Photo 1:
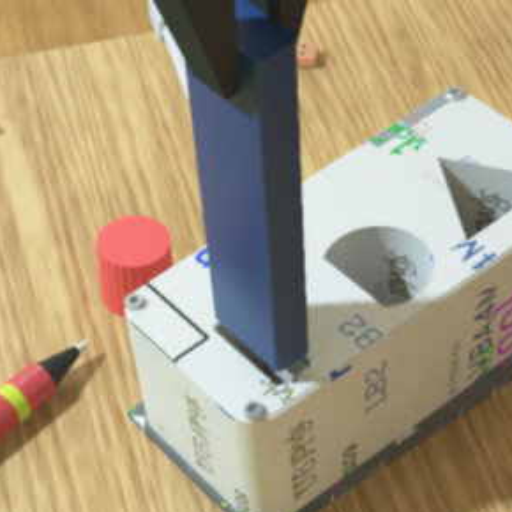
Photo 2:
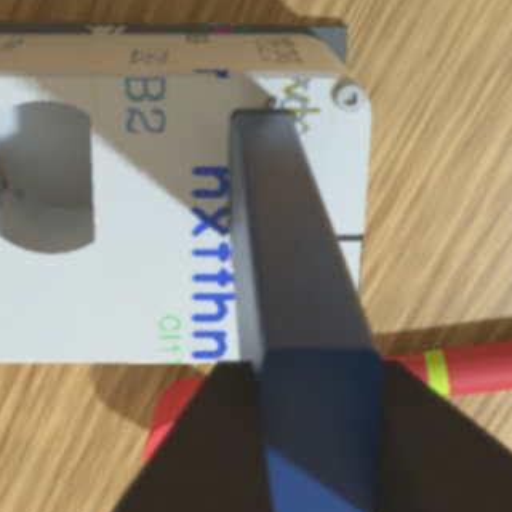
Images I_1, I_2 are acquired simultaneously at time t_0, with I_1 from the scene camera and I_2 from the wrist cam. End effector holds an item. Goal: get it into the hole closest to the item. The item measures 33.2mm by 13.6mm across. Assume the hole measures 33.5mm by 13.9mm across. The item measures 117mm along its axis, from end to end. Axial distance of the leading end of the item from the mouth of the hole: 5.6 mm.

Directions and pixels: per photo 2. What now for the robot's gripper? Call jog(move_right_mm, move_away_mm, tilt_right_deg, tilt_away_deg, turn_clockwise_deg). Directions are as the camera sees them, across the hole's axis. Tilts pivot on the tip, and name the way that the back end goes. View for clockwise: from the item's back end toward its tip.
jog(0.0, 0.1, 0, 0, 0)
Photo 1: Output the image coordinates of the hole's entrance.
x=262, y=344
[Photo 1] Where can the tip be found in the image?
x=261, y=333
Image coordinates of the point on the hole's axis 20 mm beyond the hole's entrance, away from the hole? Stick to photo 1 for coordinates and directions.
x=258, y=302
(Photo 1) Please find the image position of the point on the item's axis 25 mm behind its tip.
x=256, y=278
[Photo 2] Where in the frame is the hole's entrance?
x=260, y=179
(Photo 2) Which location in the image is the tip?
x=261, y=186
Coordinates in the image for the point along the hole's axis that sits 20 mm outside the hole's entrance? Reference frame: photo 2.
x=266, y=206
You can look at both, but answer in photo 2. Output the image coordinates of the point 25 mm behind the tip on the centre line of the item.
x=268, y=221
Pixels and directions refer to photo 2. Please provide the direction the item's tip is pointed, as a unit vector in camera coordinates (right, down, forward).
[0.01, -0.37, 0.93]
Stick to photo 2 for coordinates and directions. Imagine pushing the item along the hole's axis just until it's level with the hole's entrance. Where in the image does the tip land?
x=260, y=179
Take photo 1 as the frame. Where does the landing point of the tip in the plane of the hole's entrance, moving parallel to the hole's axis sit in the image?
x=262, y=344
